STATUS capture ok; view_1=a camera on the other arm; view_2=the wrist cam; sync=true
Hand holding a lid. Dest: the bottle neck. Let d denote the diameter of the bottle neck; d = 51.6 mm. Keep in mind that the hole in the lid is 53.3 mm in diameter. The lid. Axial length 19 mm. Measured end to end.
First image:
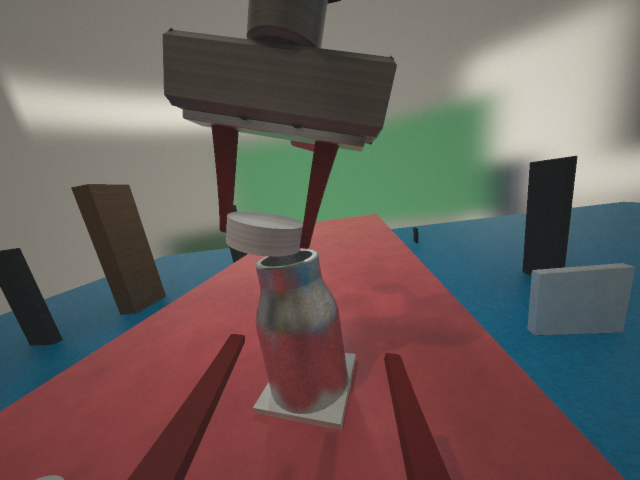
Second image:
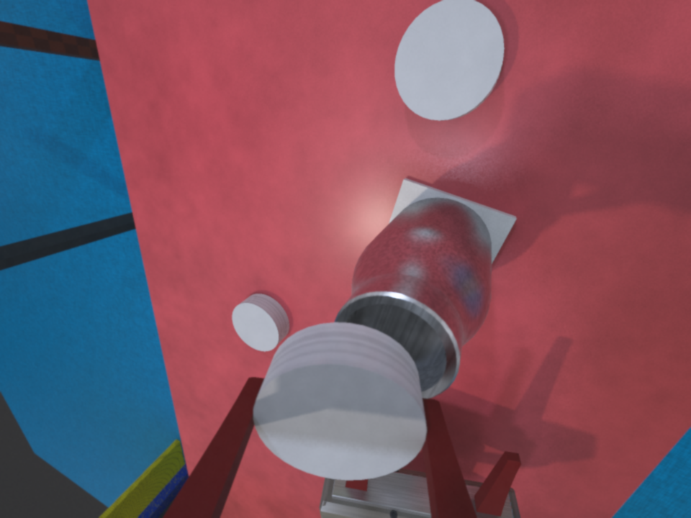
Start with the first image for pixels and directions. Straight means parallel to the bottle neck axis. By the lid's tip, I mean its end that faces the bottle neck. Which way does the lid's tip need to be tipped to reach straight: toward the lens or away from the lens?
Toward the lens, by 7°.
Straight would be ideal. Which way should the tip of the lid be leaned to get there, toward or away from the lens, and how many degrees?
Toward the lens, 7°
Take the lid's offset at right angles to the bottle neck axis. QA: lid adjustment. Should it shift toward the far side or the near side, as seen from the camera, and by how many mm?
Far side, 3.5 mm
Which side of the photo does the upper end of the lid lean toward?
The right.
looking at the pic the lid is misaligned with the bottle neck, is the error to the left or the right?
to the left
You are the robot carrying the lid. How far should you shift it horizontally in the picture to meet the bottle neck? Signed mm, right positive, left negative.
+15.1 mm
